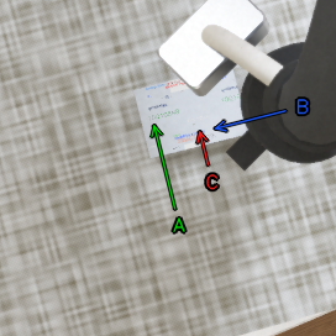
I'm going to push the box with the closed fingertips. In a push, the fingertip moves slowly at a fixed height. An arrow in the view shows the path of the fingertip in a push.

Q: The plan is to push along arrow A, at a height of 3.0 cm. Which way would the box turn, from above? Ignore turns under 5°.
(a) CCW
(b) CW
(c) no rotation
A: b

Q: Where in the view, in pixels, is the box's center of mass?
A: [192, 112]

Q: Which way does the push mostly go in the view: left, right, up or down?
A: up
